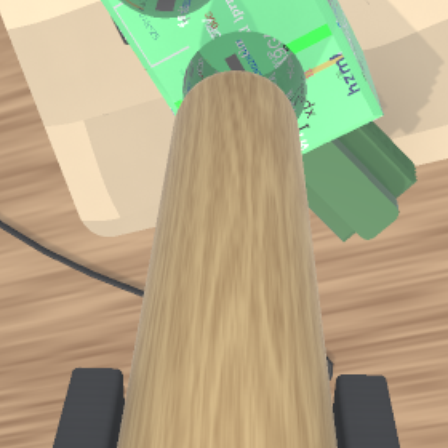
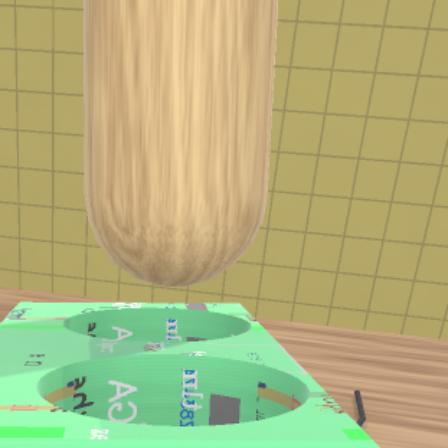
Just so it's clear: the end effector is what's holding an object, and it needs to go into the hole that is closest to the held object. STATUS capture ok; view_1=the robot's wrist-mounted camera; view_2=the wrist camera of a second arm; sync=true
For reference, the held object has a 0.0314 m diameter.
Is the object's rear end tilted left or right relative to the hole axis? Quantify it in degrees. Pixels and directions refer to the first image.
0 degrees
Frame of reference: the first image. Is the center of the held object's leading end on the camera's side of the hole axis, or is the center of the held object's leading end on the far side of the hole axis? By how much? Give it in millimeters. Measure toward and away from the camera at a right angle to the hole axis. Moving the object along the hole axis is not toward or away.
2 mm to the far side
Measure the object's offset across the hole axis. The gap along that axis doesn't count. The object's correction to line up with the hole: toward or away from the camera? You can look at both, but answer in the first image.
Toward
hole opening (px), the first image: [244, 91]
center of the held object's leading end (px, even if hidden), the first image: [236, 108]
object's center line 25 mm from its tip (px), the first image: [235, 151]
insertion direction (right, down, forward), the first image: [0.01, -0.54, 0.84]
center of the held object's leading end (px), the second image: [173, 284]
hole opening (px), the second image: [156, 322]
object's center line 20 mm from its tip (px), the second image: [175, 167]
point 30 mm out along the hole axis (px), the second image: [159, 148]
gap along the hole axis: 7 mm
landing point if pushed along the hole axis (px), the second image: [172, 322]
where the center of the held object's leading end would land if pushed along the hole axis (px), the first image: [236, 98]
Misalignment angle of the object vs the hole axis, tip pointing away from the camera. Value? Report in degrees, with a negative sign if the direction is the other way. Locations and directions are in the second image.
0
